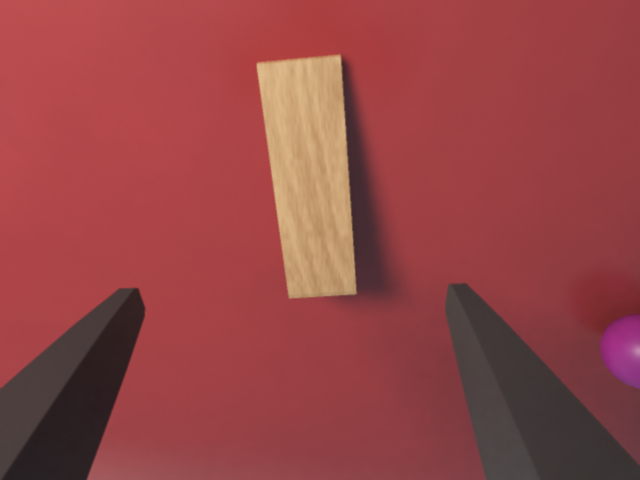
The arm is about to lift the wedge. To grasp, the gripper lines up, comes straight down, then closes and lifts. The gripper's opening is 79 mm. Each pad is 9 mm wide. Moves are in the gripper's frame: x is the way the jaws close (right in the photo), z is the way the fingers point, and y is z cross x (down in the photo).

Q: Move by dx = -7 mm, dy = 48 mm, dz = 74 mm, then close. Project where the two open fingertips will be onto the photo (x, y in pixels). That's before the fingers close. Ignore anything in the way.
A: (207, 267) and (381, 264)

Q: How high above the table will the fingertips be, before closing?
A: 10 mm

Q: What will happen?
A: It's held firmly, and lifts cleanly.

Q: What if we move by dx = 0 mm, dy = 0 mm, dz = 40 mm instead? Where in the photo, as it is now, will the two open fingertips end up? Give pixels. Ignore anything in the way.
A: (181, 217) and (420, 213)
